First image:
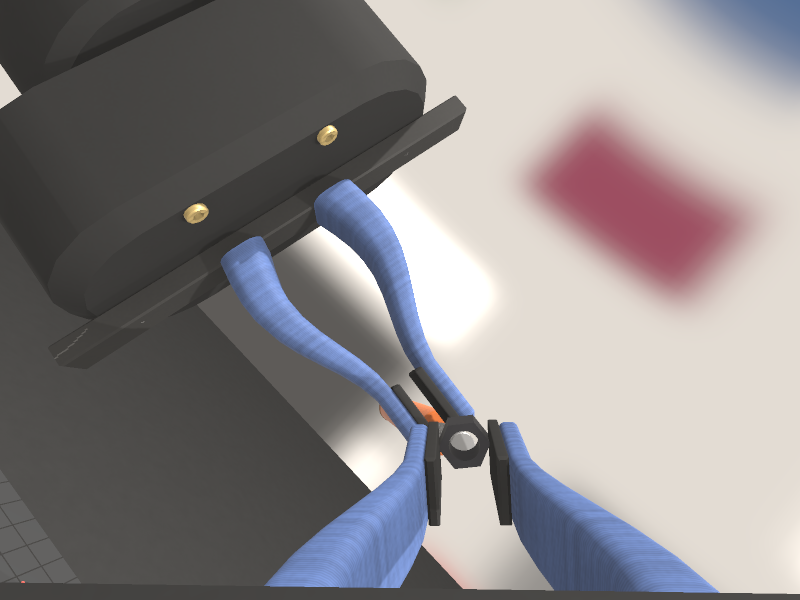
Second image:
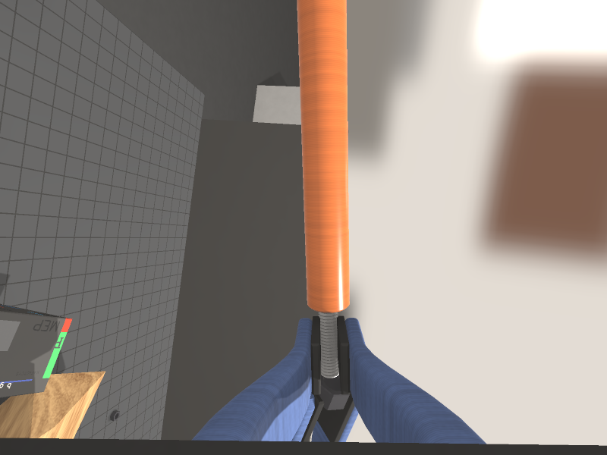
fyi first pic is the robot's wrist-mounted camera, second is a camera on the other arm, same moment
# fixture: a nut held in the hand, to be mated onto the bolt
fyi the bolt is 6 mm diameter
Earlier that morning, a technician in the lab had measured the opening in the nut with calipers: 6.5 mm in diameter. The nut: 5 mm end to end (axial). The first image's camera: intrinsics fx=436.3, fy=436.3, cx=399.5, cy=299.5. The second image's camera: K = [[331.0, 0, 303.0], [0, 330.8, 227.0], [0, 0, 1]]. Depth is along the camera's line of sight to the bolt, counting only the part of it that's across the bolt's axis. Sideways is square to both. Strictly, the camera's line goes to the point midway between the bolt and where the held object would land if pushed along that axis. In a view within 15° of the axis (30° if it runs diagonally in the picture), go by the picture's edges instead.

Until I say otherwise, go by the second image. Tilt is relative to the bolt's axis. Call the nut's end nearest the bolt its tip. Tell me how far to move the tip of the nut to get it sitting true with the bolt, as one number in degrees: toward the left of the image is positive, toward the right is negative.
21°

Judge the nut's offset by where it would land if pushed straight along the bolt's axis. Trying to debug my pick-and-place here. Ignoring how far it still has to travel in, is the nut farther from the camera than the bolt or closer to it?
Closer

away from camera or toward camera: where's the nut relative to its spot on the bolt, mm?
toward camera, 2 mm

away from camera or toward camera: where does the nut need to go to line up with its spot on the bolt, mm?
away from camera, 2 mm

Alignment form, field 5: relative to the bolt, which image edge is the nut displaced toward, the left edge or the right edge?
Right edge

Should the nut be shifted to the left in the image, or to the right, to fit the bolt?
It should be shifted to the left.
